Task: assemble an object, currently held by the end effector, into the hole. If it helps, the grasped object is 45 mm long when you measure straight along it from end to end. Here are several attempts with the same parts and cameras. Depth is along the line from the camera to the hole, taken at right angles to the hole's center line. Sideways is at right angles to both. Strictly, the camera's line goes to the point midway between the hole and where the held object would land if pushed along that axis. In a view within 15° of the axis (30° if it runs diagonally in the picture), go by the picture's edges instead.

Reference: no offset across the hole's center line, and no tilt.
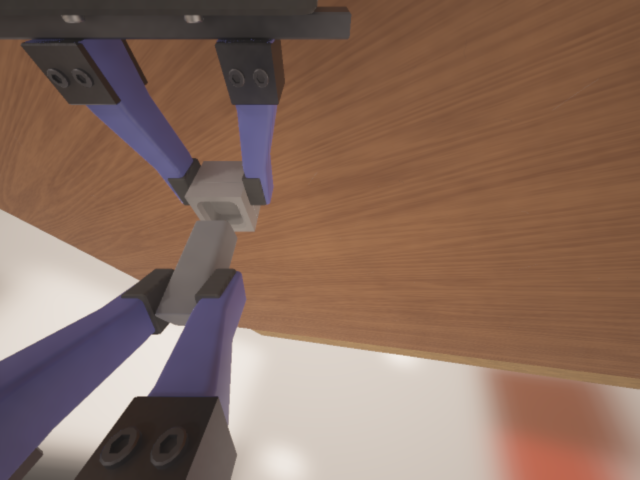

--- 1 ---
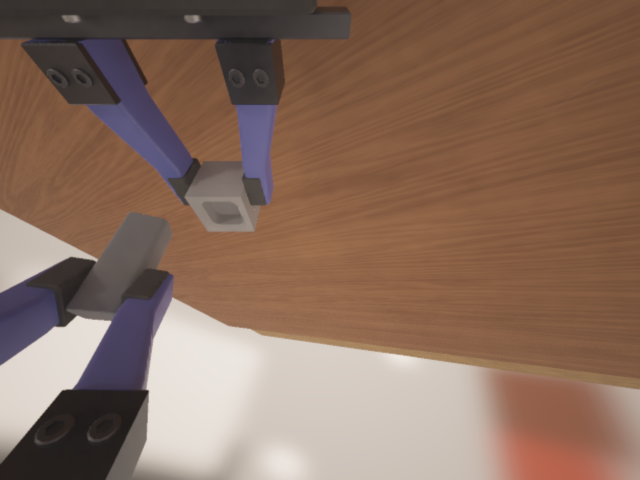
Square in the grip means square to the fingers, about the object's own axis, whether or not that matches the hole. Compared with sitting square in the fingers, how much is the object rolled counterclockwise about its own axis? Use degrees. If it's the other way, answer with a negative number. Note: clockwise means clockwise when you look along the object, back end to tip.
0.0
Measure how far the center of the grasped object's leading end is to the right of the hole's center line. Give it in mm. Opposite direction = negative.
-27.3
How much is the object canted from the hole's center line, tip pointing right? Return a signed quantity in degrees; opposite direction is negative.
-1.0
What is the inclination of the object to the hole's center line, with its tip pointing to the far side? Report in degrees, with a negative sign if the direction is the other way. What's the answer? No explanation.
-2.1
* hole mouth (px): [222, 216]
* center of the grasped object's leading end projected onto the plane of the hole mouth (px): [159, 211]

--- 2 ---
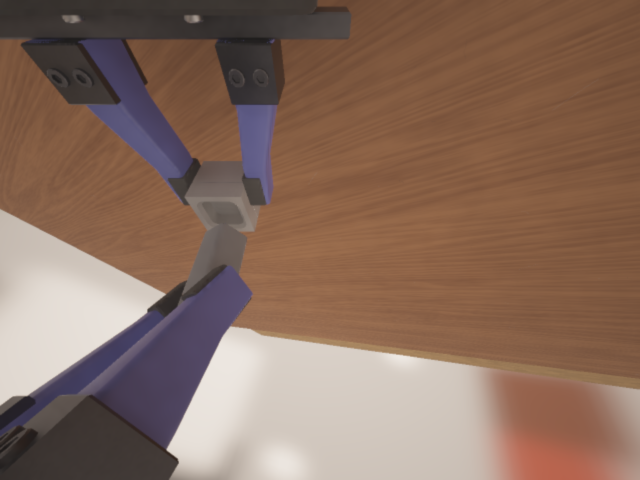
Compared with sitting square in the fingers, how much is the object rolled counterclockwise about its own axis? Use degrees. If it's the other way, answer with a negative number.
0.0
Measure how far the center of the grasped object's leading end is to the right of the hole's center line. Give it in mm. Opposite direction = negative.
4.9
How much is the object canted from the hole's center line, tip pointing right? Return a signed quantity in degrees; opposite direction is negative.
-0.6
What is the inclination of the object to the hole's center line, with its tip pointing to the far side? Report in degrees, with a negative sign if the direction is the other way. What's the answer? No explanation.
-0.1
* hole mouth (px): [222, 216]
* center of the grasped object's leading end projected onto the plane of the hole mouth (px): [231, 221]

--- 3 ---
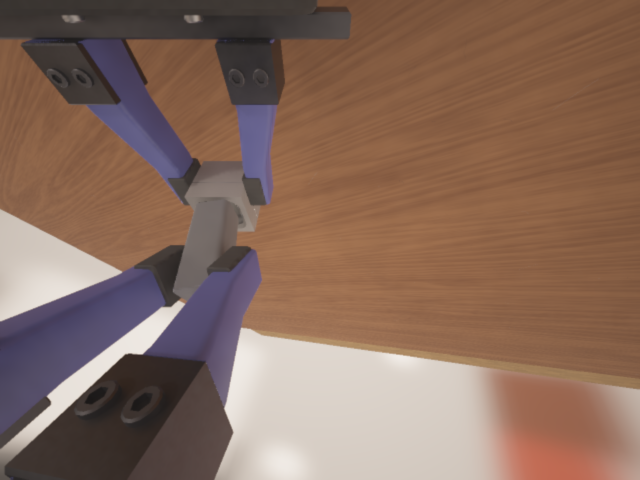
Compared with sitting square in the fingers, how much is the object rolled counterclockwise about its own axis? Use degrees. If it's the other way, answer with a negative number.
-3.5
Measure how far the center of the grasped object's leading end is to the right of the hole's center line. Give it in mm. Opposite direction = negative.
-2.7
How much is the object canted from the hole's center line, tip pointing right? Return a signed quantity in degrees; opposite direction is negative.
-7.1
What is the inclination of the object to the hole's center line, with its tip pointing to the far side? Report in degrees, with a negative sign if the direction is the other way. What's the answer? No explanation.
4.8
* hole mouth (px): [222, 216]
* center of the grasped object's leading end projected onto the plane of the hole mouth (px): [219, 209]

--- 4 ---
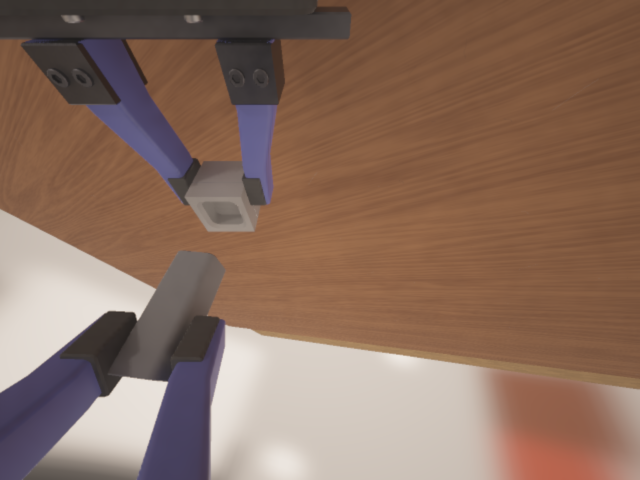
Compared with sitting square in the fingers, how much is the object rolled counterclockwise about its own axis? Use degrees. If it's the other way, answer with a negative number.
12.4
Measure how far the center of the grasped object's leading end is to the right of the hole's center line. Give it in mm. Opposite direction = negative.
-1.4
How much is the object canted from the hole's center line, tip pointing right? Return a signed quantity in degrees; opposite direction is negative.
5.3
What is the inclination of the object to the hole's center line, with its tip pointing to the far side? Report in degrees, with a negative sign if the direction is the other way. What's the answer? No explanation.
-3.4
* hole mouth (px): [222, 216]
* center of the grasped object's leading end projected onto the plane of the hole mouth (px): [221, 212]

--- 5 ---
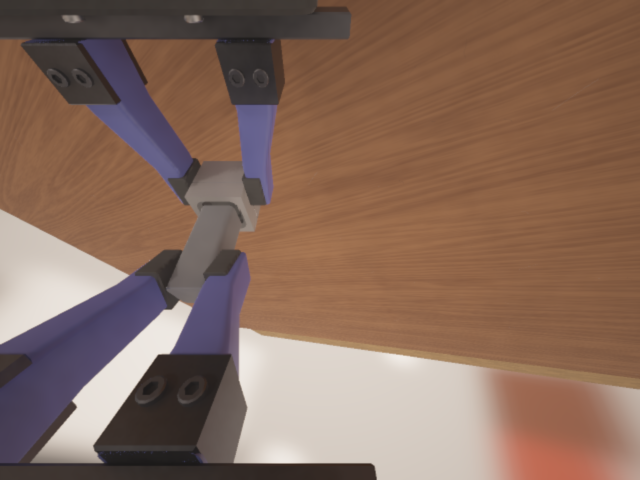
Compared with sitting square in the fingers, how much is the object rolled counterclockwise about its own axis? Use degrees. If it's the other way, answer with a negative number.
0.0
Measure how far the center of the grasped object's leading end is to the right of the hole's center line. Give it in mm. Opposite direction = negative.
0.0
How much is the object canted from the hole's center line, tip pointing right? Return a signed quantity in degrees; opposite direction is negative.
0.1
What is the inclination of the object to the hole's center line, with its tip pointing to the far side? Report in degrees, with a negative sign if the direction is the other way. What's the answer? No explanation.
0.1
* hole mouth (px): [222, 216]
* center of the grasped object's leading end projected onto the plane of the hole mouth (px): [223, 215]

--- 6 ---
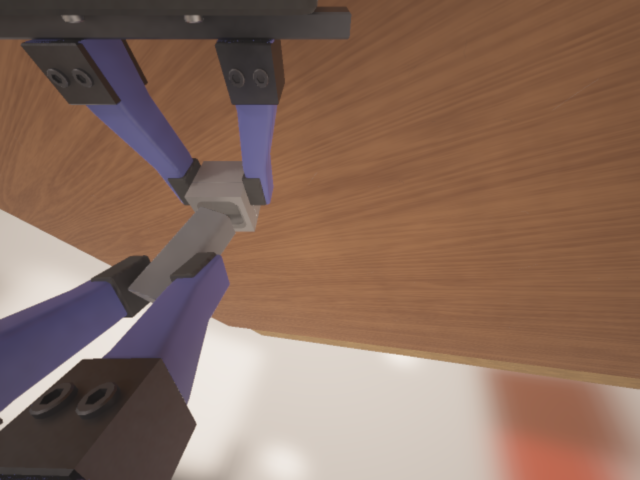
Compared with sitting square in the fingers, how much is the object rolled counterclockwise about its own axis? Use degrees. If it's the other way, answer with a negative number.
-10.3
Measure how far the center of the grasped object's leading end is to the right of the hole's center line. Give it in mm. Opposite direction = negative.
-1.2
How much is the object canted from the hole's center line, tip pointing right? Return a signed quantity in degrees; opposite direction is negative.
14.8
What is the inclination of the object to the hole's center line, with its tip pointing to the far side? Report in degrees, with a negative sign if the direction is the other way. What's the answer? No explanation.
-9.7
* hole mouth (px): [222, 216]
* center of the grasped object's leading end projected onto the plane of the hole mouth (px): [221, 213]

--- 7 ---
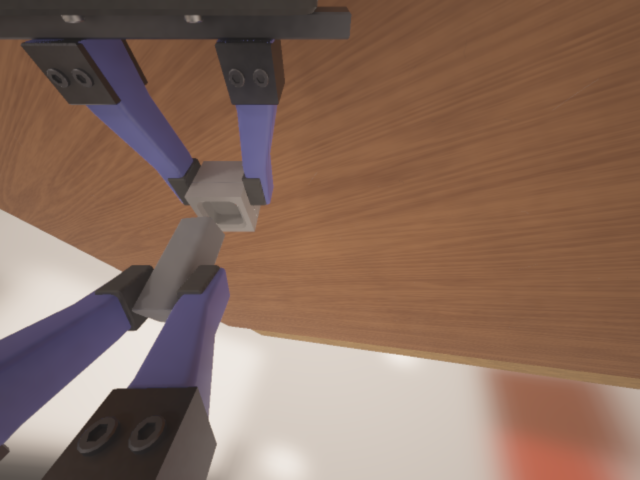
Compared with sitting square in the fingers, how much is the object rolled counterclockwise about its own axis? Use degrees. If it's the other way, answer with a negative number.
11.0
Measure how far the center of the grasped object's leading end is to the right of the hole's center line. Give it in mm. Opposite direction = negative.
-6.4
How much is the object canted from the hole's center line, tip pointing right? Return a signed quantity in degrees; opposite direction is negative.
1.7
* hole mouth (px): [222, 216]
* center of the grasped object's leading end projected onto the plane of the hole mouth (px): [209, 215]
